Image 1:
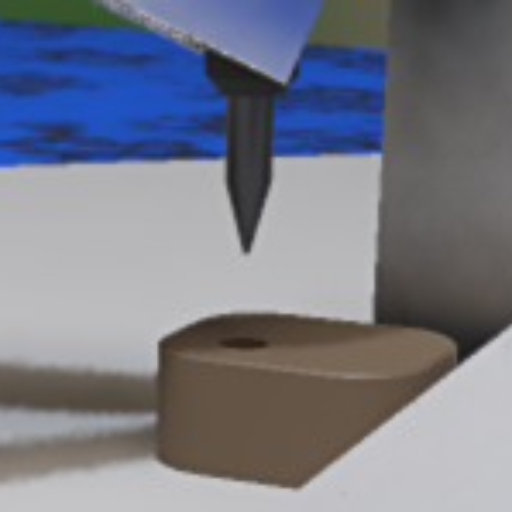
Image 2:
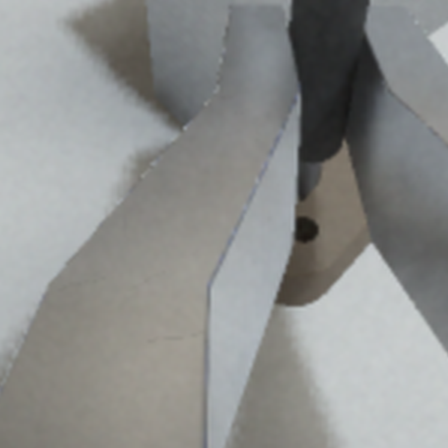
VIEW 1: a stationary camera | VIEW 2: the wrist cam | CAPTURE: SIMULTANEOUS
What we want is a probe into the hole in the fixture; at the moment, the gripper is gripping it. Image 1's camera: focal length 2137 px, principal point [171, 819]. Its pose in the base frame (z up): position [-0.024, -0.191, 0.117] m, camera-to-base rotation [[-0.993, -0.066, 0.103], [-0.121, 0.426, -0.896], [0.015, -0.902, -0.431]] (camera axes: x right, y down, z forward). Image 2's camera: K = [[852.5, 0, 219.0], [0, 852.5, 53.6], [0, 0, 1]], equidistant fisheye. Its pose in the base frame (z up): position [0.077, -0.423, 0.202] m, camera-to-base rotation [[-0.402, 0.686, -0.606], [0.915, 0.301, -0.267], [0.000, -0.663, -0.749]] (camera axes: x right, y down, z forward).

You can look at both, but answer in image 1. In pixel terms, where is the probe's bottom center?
[246, 253]
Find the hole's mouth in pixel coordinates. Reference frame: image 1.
[244, 343]
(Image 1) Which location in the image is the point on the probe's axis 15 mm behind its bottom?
[250, 119]
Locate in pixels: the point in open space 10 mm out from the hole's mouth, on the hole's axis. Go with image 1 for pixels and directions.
[246, 257]
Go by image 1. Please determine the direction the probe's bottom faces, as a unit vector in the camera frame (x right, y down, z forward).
[-0.02, 0.90, 0.43]
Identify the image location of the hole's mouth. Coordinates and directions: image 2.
[303, 229]
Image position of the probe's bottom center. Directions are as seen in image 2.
[302, 200]
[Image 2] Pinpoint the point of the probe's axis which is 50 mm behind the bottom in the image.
[329, 5]
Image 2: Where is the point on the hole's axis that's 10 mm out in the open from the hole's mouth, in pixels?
[308, 202]
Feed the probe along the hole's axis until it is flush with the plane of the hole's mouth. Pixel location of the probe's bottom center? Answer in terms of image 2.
[297, 228]
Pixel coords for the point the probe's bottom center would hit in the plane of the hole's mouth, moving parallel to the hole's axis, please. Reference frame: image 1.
[243, 341]
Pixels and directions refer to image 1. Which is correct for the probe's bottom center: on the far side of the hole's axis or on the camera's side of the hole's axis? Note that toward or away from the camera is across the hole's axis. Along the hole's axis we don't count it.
Far side
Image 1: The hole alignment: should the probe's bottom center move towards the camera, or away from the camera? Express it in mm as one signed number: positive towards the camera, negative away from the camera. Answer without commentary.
1.2
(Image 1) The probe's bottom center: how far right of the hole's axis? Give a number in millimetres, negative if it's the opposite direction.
-0.1
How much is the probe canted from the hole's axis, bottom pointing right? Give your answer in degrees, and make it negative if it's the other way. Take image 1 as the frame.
0
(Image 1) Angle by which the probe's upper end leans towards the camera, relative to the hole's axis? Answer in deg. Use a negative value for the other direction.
0
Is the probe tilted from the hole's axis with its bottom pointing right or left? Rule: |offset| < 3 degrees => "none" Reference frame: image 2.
none
